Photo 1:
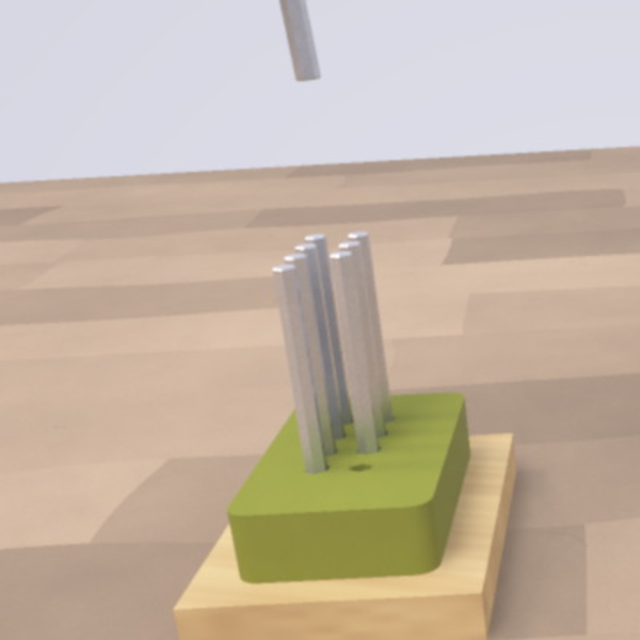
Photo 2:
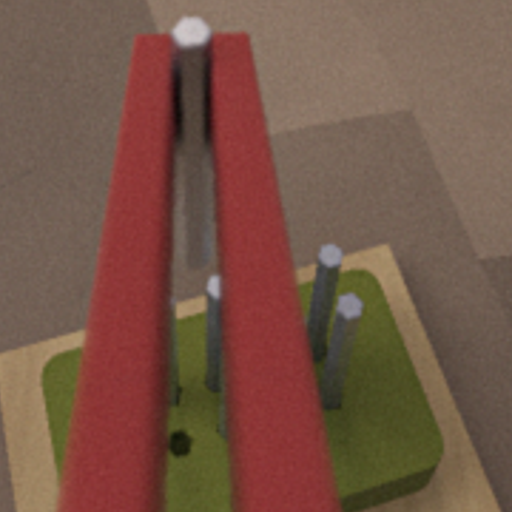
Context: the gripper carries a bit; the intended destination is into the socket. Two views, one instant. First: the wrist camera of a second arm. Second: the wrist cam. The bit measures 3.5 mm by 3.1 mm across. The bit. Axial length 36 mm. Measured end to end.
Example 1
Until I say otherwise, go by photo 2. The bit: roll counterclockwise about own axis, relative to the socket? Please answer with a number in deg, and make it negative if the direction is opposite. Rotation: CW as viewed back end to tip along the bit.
-15

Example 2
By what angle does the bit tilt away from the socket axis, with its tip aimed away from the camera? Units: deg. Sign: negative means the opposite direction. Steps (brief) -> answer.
If it were straight, the bit would be seen about 25° from end-on
It's seen about 29° from end-on
Its back end leans 29 - 25 = 4° away from the camera, so its tip points toward the camera
So: -4

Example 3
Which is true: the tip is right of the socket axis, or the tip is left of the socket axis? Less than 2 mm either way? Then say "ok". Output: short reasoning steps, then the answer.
Tip at [195, 256], socket at [180, 443]
Gap along the axis ≈ 57.2 mm
Pushed straight in, it lands at [197, 437]
Its miss has a component of 18.0 px right
Scale that way ≈ 7.02 px/mm
Offset = 18.0 / 7.02 = 2.6 mm
So: Right
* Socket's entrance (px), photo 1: [361, 466]
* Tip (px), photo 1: [308, 80]
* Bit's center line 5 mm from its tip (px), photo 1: [301, 42]
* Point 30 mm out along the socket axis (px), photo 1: [333, 276]
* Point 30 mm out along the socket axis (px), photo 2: [176, 362]
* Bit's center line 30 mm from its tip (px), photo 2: [192, 76]
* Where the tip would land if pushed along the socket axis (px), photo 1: [364, 460]
